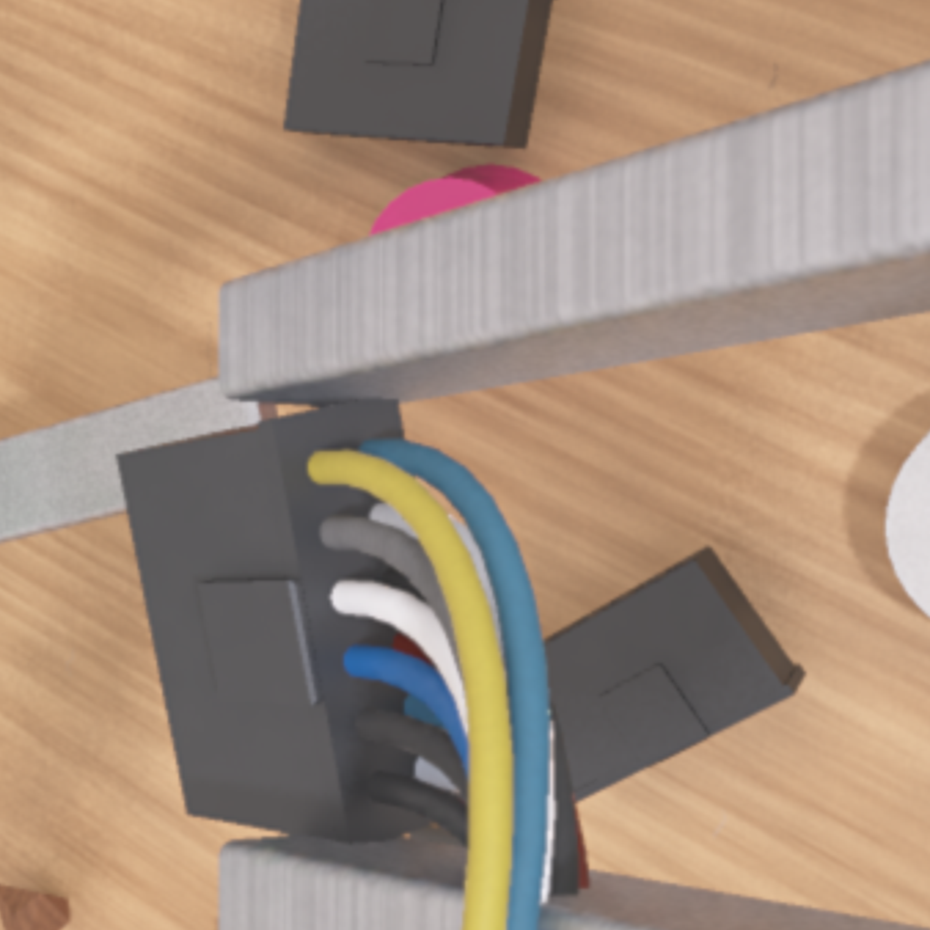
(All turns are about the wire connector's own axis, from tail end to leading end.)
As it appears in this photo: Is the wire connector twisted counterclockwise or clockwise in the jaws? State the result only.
counterclockwise

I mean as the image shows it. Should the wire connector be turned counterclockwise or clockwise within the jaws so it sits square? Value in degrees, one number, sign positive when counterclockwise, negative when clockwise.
-13.3

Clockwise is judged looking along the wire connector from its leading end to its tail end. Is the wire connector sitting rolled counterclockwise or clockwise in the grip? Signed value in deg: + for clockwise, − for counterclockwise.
13.3
